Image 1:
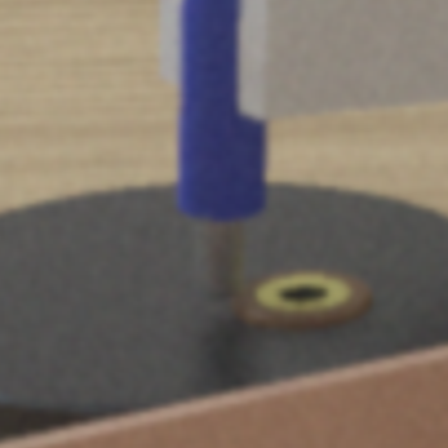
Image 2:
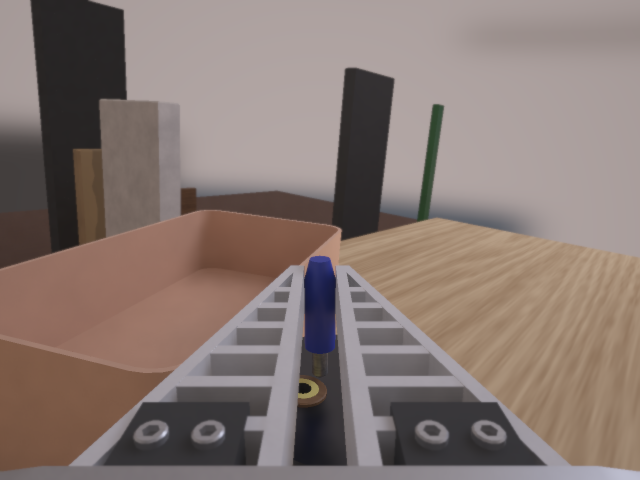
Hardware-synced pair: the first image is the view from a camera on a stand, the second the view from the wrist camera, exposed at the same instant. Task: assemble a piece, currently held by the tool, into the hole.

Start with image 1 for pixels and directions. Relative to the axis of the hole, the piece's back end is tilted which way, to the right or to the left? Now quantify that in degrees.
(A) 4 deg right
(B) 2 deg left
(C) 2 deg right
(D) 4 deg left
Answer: A
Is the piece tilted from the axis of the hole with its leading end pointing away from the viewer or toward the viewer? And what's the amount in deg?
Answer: Away, 3 deg
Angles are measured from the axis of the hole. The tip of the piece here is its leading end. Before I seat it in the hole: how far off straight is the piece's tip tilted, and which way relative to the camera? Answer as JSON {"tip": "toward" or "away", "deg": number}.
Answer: {"tip": "away", "deg": 3}
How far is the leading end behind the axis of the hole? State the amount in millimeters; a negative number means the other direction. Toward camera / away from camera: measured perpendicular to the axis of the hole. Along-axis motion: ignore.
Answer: -0.4
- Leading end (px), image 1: (219, 292)
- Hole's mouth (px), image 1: (302, 293)
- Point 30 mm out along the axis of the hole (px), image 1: (293, 47)
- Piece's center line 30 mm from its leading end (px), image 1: (225, 48)
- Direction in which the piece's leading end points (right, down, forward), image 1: [-0.04, 0.96, 0.28]
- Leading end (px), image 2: (319, 374)
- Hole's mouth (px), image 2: (302, 388)
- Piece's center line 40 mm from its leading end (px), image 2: (319, 265)
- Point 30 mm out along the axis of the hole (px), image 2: (308, 303)
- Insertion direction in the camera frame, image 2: [-0.08, 0.97, 0.25]
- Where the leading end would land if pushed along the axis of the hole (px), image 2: (319, 376)
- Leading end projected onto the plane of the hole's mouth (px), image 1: (219, 299)
